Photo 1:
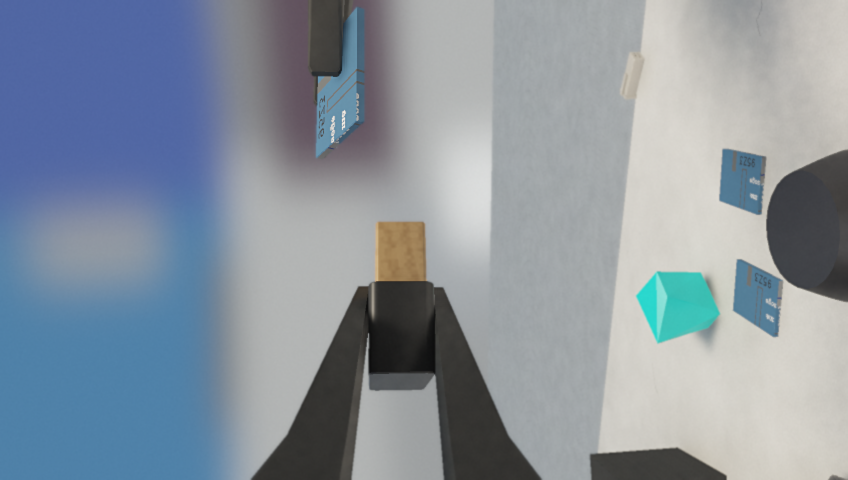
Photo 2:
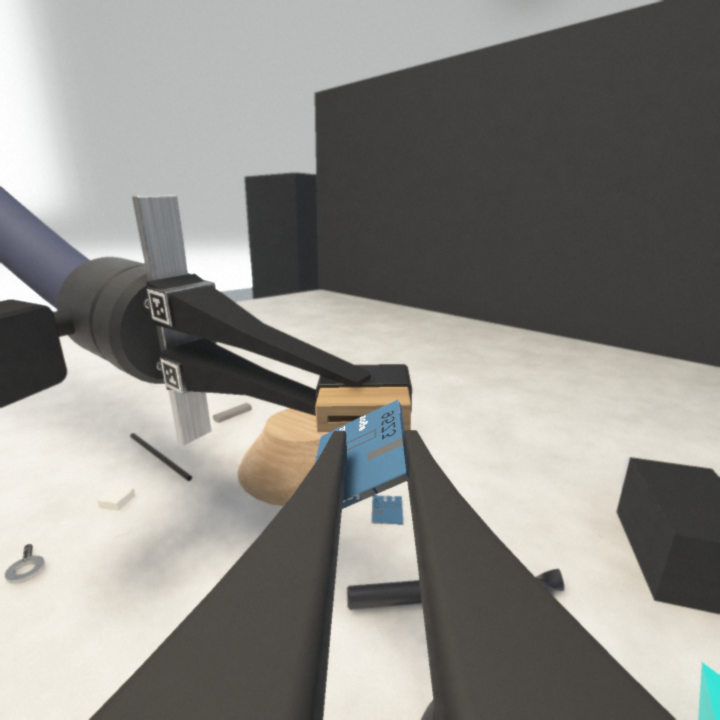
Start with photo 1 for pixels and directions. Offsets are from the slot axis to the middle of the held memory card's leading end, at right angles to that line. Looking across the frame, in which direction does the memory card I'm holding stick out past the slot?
To the left.
